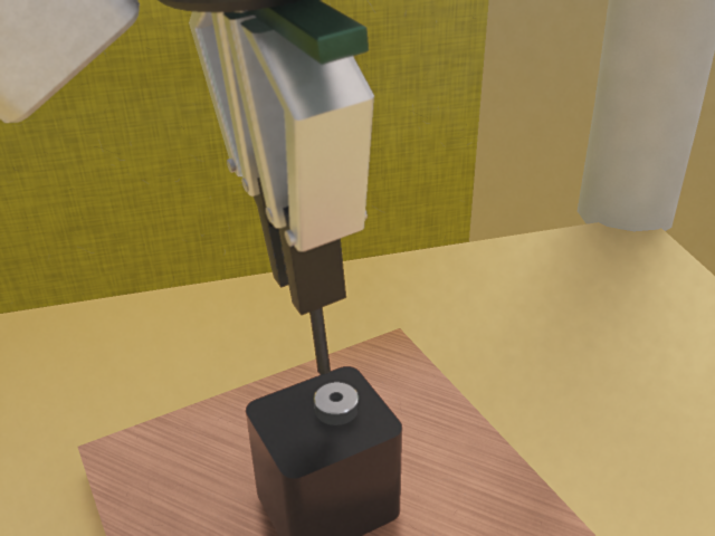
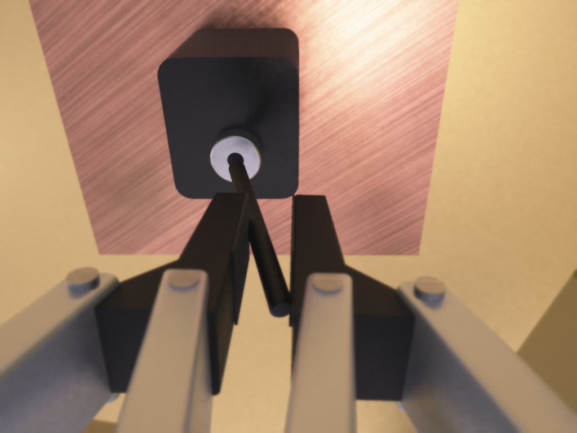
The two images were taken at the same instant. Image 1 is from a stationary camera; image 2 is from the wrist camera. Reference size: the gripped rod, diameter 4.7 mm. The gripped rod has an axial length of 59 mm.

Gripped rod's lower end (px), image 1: [324, 372]
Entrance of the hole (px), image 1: [336, 397]
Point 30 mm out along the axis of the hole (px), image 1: [333, 333]
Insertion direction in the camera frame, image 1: [0.02, 0.82, 0.57]
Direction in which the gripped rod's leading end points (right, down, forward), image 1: [0.10, 0.93, 0.35]
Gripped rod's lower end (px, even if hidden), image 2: [236, 167]
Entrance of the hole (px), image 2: [235, 160]
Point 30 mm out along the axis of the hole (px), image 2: [221, 209]
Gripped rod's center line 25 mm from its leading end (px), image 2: [251, 214]
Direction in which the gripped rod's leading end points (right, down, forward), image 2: [-0.24, -0.54, 0.81]
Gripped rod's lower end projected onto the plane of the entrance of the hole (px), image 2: [241, 150]
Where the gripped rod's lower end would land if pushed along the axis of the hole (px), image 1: [325, 396]
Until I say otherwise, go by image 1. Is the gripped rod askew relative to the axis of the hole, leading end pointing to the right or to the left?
Right
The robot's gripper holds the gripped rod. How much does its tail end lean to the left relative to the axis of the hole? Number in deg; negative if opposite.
4.1
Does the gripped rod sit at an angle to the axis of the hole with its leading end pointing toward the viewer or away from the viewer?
Toward
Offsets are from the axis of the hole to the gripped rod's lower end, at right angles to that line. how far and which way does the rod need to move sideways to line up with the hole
4 mm right
